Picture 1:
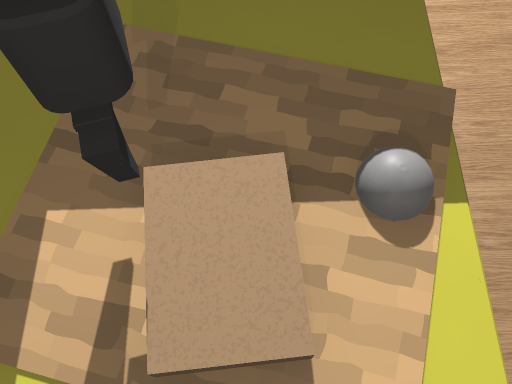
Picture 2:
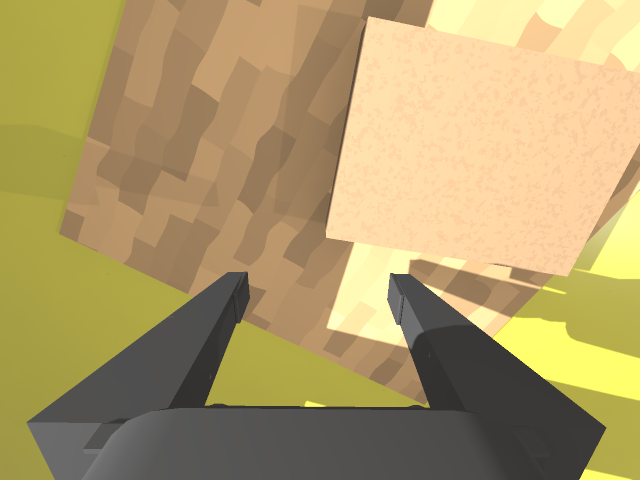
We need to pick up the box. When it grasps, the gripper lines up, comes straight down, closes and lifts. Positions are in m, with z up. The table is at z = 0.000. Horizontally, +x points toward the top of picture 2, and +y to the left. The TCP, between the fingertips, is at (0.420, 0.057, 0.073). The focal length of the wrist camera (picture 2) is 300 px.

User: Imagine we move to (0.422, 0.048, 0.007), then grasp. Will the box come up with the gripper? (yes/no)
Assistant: no
